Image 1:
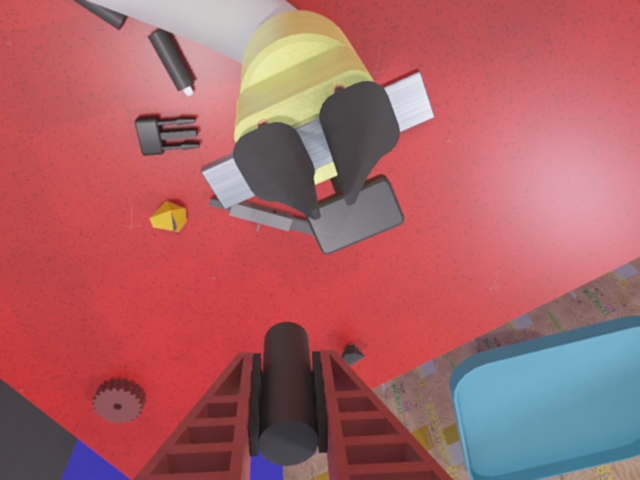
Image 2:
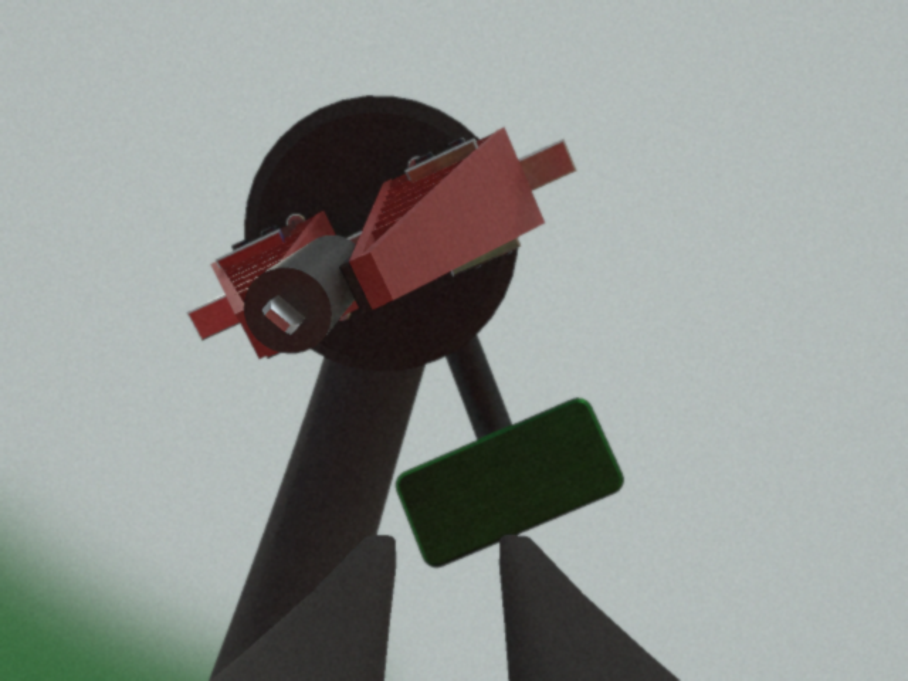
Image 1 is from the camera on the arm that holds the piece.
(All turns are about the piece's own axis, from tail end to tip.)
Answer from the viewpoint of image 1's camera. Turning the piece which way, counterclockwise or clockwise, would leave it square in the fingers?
Counterclockwise

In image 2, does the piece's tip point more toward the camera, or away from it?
Toward

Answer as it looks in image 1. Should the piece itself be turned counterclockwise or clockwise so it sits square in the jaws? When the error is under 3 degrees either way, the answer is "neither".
Counterclockwise

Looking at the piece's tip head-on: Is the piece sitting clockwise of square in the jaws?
No
